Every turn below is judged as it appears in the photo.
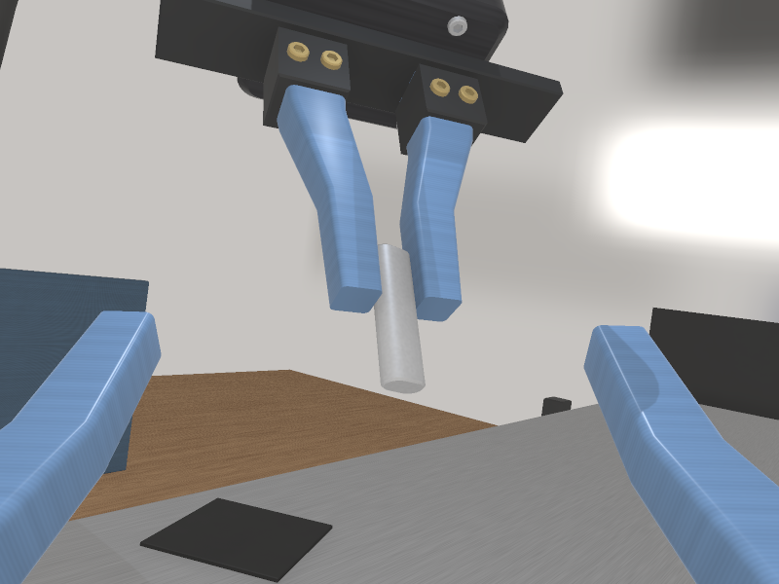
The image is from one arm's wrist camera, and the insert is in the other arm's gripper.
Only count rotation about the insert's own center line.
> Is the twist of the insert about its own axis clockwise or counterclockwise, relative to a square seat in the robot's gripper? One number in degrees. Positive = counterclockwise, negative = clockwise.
-17
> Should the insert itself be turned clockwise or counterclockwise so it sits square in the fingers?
counterclockwise
